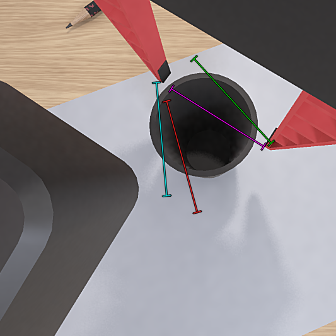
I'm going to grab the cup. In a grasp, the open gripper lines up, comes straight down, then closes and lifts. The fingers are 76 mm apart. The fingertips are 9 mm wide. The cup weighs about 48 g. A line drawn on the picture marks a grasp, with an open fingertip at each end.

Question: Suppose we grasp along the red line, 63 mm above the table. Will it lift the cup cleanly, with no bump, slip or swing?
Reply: No.
